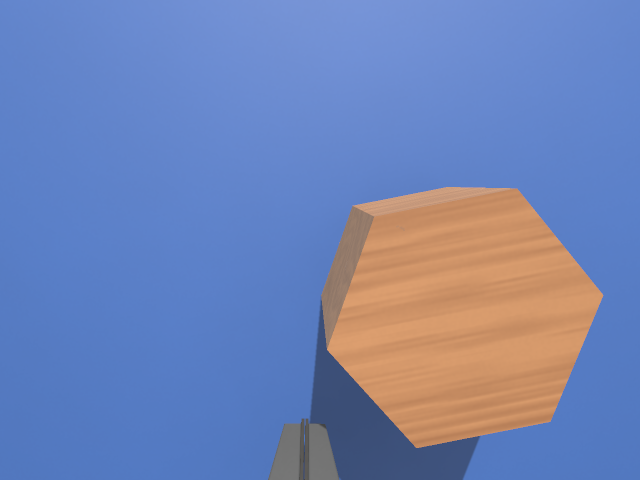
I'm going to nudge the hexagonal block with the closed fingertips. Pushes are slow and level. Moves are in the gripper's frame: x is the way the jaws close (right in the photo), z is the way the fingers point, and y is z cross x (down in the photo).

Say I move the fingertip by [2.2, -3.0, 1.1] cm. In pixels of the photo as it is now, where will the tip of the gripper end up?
[399, 317]

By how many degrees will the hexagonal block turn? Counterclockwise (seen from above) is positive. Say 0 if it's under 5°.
0

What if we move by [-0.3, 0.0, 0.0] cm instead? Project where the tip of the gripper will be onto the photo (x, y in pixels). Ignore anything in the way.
[292, 444]
